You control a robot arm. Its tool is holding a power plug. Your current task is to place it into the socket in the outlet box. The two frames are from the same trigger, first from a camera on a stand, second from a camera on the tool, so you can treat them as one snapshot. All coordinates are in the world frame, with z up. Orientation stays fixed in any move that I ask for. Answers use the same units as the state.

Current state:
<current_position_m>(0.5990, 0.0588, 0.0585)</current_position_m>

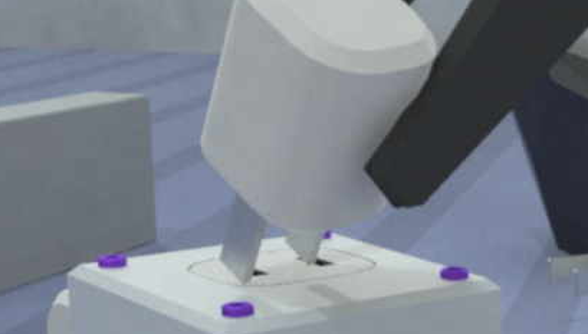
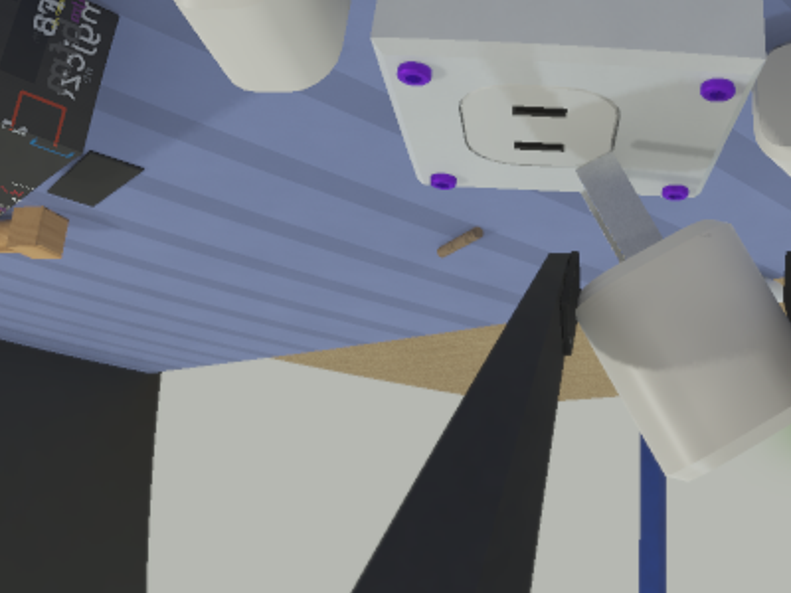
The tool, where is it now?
(0.5990, 0.0588, 0.0585)
